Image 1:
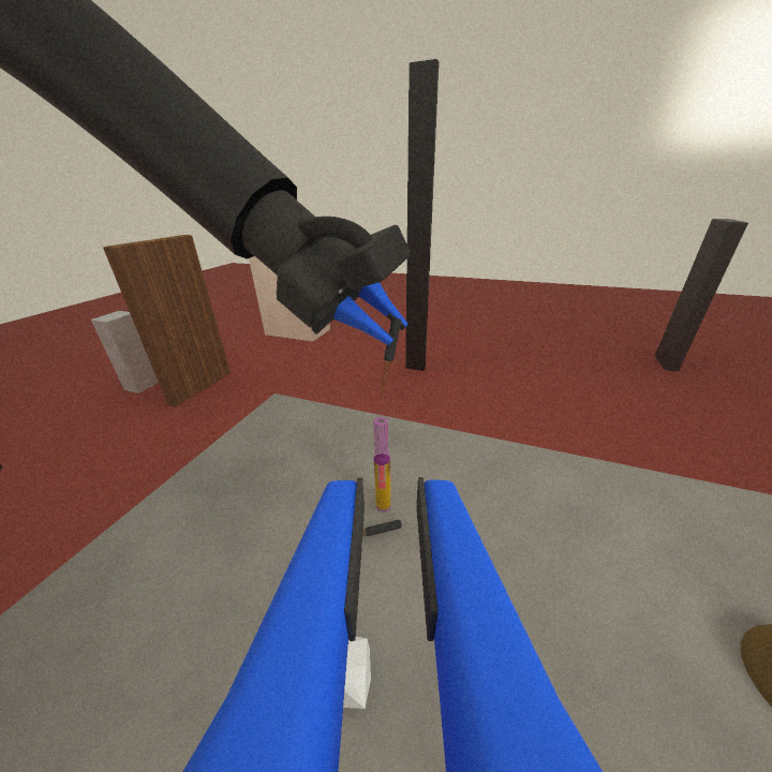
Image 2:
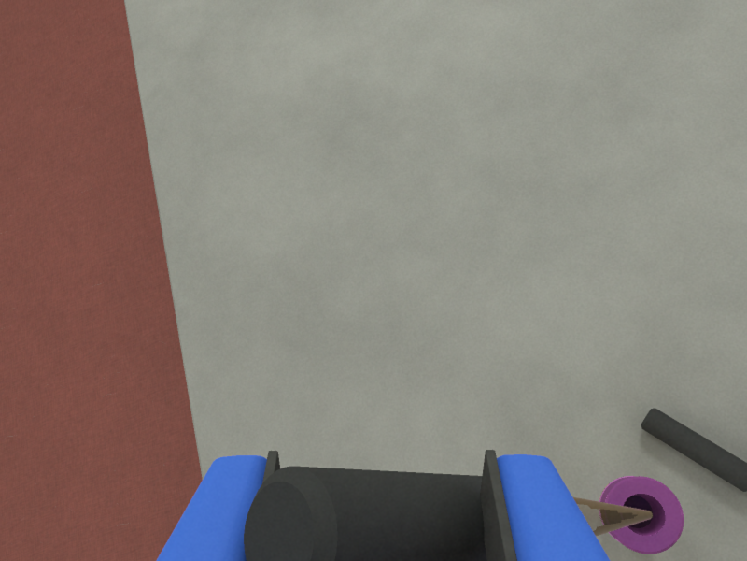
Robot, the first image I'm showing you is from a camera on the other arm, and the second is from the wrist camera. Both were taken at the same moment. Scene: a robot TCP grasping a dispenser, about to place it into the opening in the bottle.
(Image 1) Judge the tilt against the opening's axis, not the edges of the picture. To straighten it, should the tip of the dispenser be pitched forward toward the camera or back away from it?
The tip should be pitched back away from the camera.
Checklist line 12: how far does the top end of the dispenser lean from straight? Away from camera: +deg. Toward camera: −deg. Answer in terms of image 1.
16°
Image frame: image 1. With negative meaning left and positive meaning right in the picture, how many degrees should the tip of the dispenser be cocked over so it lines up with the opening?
12°
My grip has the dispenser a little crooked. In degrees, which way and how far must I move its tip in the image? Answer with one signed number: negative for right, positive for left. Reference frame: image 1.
-12°
